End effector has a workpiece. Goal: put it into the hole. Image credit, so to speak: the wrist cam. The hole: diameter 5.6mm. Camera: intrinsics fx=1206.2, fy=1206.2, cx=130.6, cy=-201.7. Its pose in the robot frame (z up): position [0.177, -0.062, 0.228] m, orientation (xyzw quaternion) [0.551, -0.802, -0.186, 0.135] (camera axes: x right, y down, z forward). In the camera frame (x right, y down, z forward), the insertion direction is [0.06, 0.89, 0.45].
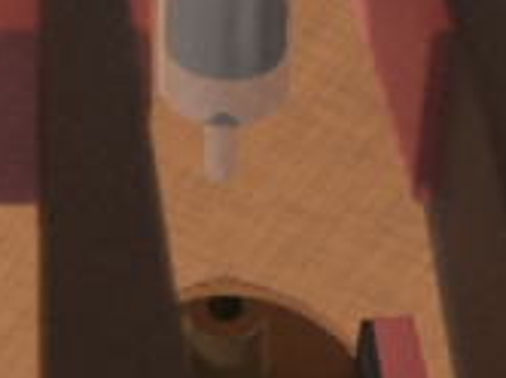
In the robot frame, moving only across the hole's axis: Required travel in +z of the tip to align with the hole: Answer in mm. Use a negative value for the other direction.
-1.4

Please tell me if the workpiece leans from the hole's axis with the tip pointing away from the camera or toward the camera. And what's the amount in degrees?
toward, 2°

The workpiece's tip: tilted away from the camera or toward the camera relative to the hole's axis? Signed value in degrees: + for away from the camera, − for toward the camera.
-2

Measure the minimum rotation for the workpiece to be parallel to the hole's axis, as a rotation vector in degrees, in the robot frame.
[-1, -2, 3]
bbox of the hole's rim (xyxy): [206, 290, 243, 321]
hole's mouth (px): (225,305)

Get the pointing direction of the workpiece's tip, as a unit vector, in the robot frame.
[-0.93, 0.35, 0.03]

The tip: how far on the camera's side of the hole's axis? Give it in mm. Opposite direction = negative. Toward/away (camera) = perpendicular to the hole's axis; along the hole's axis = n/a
1.4

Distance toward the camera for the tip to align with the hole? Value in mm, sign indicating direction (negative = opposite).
-1.4

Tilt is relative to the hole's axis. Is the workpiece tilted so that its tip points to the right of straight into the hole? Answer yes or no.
no
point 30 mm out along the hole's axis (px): (219,152)

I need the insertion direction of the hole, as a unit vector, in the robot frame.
[-0.95, 0.30, 0.00]
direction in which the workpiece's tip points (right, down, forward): [0.00, 0.91, 0.42]
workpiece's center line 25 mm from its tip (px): (226,20)

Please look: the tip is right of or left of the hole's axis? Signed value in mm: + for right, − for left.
0.0
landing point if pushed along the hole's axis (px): (225,313)
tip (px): (220,172)
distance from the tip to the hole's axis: 1.4 mm
